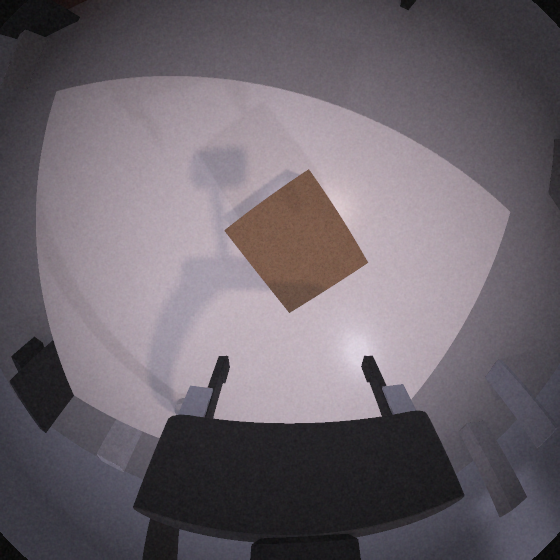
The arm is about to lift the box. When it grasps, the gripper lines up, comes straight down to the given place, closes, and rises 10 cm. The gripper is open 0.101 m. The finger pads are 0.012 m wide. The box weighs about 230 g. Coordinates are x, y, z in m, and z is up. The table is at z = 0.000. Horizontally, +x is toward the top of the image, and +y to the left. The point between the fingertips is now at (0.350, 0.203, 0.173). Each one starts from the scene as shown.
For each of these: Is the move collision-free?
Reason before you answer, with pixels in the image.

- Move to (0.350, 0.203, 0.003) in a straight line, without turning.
Path of the gripper's tip: (296, 363) to (291, 279)
Height above the table: 0.173 m to 0.003 m
After 0.150 m, the body of the gripper hits the box at (281, 302).
Answer: No

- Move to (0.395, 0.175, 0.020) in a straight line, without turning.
Path of the gripper's tip: (296, 363) to (313, 251)
Height above the table: 0.173 m to 0.020 m
After 0.103 m, a finger hits the box at (260, 277).
Answer: No
